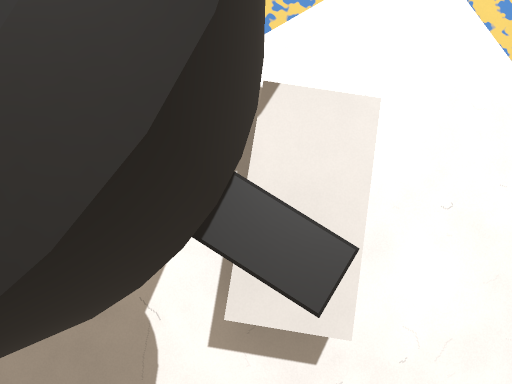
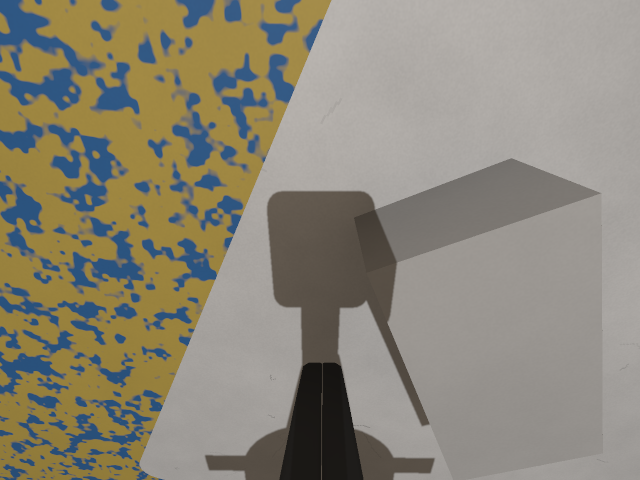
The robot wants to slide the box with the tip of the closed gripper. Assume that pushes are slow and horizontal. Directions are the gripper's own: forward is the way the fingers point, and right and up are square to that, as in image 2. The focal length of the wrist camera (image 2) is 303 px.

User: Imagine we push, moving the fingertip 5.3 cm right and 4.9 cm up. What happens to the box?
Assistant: It slides, and turns clockwise by about 40° (seen from above).
